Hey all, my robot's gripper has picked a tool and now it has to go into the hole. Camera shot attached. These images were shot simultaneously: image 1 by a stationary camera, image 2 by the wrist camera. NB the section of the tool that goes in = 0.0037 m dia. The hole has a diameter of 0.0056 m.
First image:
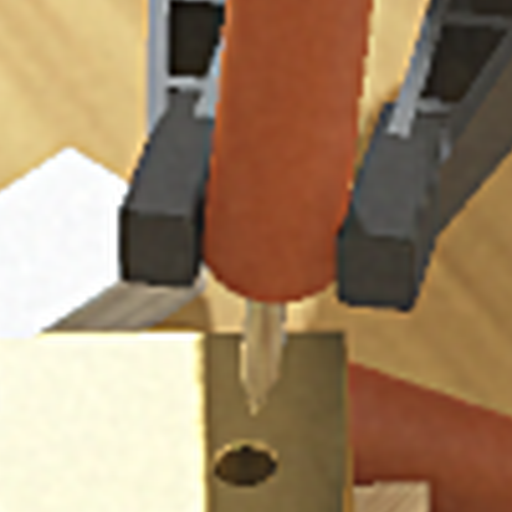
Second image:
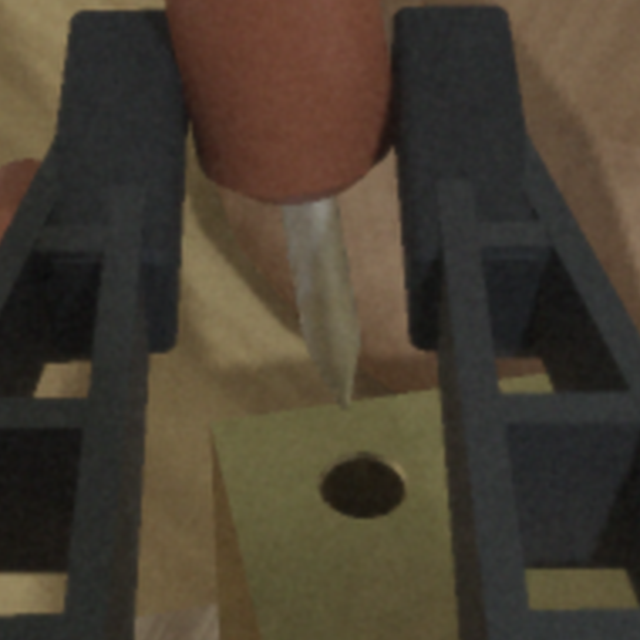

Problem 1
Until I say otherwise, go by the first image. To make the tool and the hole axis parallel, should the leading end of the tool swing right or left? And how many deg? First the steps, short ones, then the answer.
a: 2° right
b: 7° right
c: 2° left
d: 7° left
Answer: Leading end at (255, 411)
30 mm back along its center line: (280, 182)
If it were straight, that would be at (238, 158)
The difference has a component of 39.5 px right
At about 11.25 px/mm, that's 39.5 / 11.25 = 3.5 mm
Its top leans asin(3.5 / 30) = 7° that way, so its leading end points left
Answer: b

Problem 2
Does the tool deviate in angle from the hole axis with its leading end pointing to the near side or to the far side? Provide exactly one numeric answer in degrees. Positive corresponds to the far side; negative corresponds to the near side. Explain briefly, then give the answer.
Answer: Leading end at (255, 411)
30 mm back along its center line: (280, 182)
If it were straight, that would be at (238, 158)
The difference has a component of 23.1 px to the near side
At about 7.08 px/mm, that's 23.1 / 7.08 = 3.3 mm
Its top leans asin(3.3 / 30) = 6° that way, so its leading end points to the far side
Answer: 6
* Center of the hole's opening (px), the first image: (245, 464)
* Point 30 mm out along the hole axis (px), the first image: (229, 215)
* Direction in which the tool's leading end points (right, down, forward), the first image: [-0.06, 0.73, 0.68]
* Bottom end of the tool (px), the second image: (344, 407)
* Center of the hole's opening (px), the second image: (363, 484)
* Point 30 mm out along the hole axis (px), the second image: (367, 123)
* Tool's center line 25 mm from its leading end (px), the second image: (287, 83)
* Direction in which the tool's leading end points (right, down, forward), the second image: [0.16, 0.88, 0.45]
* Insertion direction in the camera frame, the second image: [0.02, 0.85, 0.52]
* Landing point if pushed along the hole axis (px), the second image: (344, 482)
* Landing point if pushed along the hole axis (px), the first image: (258, 466)
